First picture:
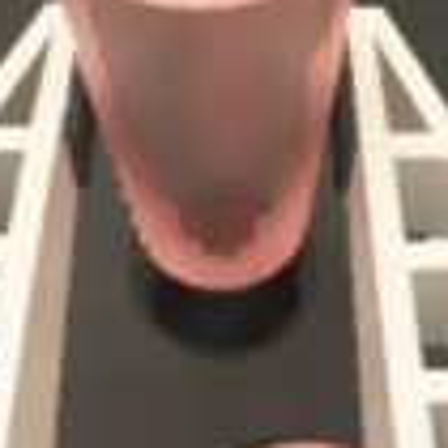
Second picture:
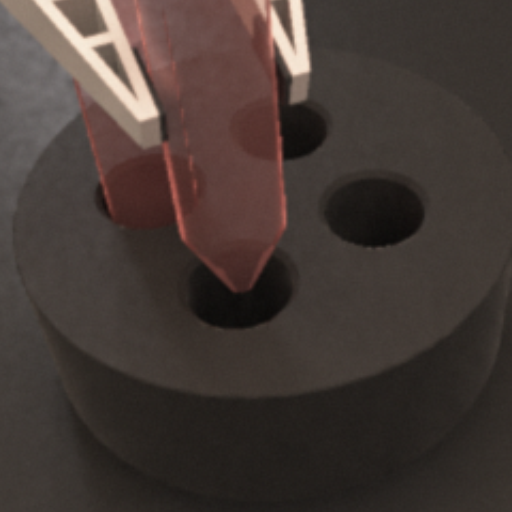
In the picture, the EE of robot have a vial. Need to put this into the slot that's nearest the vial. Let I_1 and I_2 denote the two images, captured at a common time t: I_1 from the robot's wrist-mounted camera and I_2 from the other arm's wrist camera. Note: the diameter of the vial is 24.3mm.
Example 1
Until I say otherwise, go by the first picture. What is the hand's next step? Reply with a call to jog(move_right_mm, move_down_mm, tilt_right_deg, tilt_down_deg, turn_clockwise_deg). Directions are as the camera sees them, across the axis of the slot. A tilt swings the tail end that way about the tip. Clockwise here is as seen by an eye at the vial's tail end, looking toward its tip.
jog(-0.2, 3.0, 0, 2, 0)
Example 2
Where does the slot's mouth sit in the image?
(222, 267)
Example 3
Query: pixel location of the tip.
(223, 245)
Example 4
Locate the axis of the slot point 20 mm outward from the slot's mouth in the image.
(219, 238)
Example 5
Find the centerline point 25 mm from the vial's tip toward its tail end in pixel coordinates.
(220, 196)
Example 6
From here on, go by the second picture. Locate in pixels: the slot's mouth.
(238, 283)
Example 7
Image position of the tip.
(240, 283)
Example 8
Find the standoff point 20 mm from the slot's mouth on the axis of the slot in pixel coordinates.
(230, 226)
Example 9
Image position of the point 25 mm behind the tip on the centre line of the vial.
(231, 211)
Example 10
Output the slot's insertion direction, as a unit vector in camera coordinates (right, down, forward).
[0.01, 0.68, 0.73]
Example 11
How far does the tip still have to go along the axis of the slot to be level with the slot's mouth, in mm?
3 mm
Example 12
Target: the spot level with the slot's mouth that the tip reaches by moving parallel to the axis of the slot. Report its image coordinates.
(242, 291)
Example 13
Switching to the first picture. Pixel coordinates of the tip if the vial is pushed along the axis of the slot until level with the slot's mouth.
(223, 249)
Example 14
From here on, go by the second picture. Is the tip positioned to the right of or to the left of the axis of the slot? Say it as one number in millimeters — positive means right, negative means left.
1
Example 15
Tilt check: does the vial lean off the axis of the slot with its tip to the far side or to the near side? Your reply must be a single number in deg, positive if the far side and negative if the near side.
1
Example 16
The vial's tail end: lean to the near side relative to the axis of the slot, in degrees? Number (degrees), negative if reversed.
1
